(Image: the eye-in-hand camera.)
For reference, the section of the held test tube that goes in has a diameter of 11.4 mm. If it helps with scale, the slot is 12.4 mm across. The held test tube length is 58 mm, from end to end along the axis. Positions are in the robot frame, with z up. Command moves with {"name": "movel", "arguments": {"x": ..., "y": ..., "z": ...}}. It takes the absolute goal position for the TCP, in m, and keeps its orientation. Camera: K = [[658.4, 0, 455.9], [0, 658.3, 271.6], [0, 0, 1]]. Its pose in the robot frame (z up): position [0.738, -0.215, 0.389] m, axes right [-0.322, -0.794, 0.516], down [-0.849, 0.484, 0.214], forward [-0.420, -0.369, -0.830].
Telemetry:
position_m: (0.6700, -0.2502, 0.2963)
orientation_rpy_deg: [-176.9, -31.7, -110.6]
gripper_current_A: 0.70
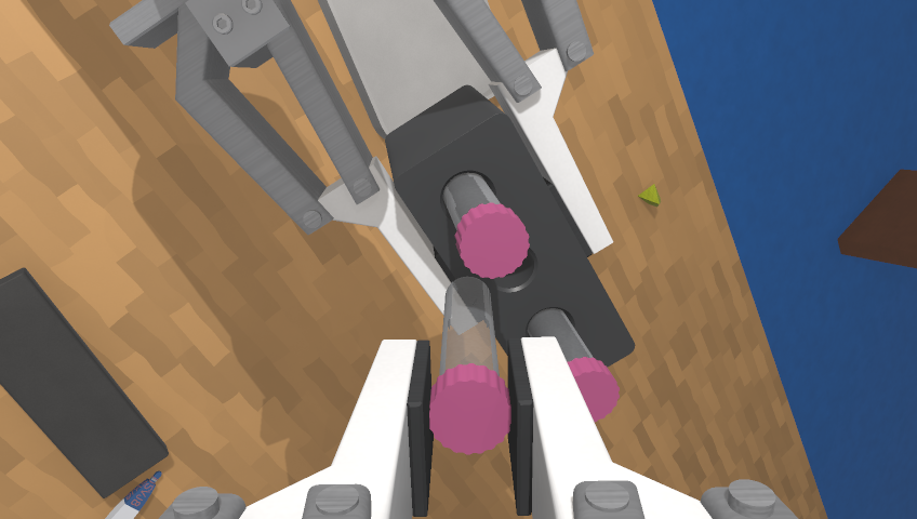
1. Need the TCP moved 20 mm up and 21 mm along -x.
{"name": "movel", "arguments": {"x": 0.6490, "y": -0.2502, "z": 0.3163}}

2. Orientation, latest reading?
[-176.9, -31.7, -110.6]

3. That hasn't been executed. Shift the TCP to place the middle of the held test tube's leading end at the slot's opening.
{"name": "movel", "arguments": {"x": 0.6709, "y": -0.2642, "z": 0.2973}}
